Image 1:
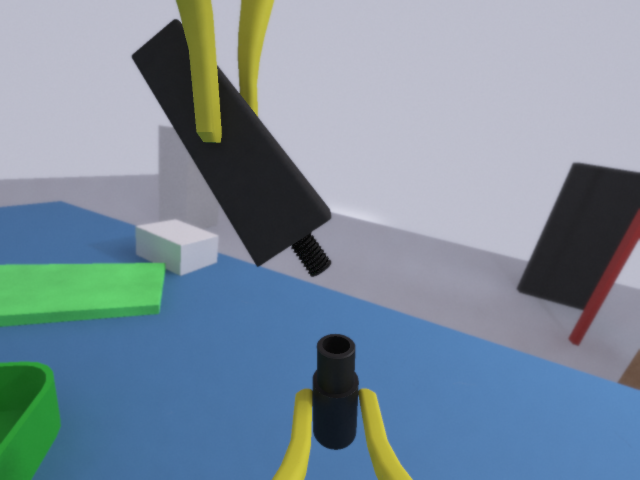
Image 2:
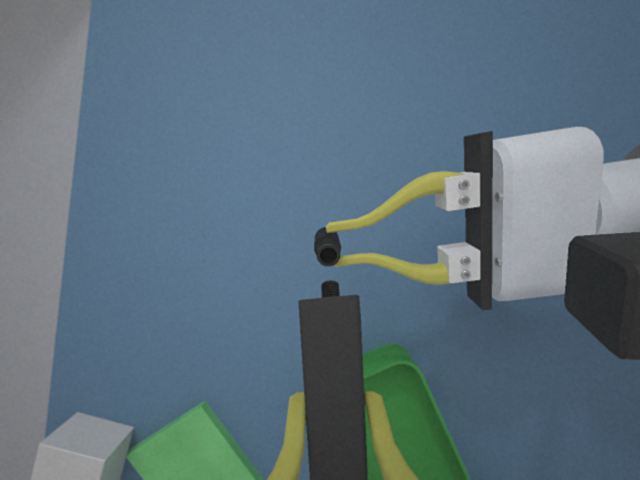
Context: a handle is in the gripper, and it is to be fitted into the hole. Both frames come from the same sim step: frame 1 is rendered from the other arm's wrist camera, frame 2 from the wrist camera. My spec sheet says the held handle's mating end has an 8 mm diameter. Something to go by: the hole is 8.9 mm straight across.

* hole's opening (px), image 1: (336, 344)
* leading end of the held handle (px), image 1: (321, 269)
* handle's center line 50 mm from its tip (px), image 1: (218, 121)
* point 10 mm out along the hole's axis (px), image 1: (336, 317)
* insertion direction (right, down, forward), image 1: [0.00, 0.96, 0.28]
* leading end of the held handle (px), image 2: (330, 284)
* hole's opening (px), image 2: (328, 255)
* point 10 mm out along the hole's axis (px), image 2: (329, 262)
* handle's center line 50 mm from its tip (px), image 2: (337, 420)
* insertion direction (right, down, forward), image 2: [-0.01, -0.26, 0.97]
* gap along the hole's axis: 26 mm
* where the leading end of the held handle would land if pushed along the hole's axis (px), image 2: (328, 264)
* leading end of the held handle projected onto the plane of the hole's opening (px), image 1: (321, 342)

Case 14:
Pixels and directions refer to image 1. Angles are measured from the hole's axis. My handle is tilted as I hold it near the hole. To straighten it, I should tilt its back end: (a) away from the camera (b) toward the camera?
b

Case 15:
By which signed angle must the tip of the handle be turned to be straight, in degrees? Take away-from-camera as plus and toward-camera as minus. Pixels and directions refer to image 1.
+3.3°

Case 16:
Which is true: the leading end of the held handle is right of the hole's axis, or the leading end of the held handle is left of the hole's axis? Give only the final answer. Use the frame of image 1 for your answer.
left

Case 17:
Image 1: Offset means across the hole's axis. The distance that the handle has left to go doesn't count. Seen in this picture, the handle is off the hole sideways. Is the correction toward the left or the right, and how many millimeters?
Toward the right, 5 mm

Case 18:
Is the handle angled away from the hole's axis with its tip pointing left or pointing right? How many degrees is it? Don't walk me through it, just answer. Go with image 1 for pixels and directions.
right, 33.9°

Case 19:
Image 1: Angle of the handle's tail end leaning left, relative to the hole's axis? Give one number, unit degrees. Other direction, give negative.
33.9

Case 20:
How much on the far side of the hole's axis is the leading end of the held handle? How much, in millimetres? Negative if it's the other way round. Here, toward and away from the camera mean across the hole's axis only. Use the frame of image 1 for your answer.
1
